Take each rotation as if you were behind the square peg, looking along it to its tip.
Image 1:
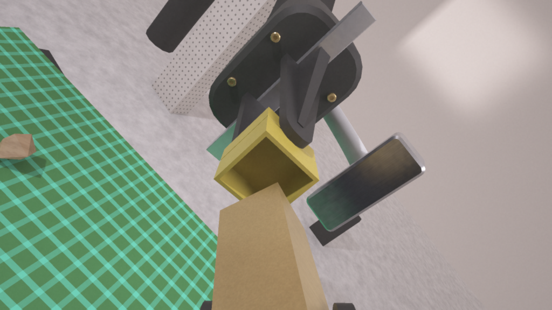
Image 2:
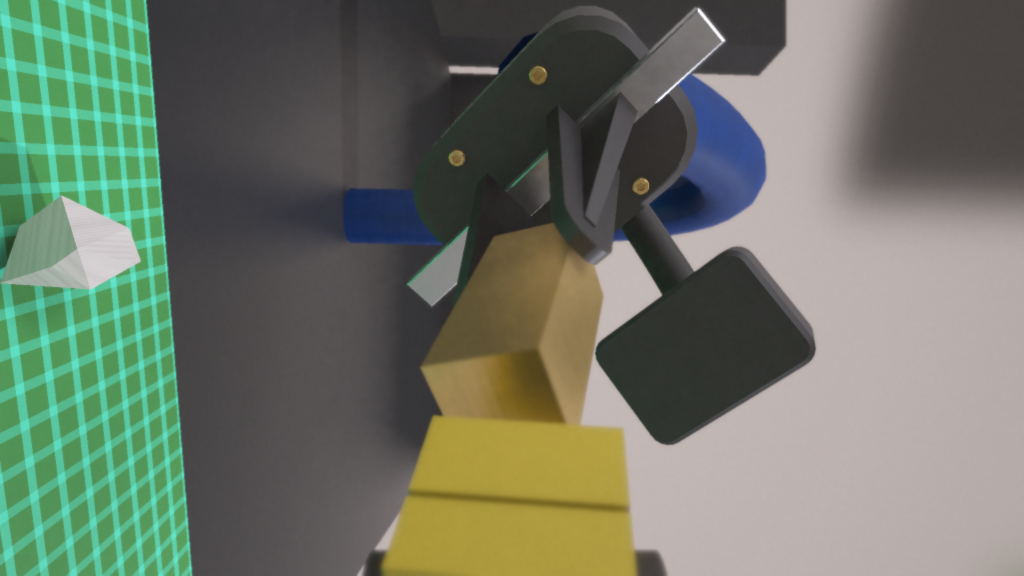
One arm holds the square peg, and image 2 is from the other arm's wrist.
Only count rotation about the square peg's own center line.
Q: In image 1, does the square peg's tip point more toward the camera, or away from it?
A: away
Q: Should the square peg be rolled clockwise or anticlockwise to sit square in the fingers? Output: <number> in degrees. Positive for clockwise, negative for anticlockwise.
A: 27
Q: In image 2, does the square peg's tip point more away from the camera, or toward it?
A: toward
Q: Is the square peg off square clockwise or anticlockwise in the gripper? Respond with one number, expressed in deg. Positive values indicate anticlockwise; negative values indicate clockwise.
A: 27
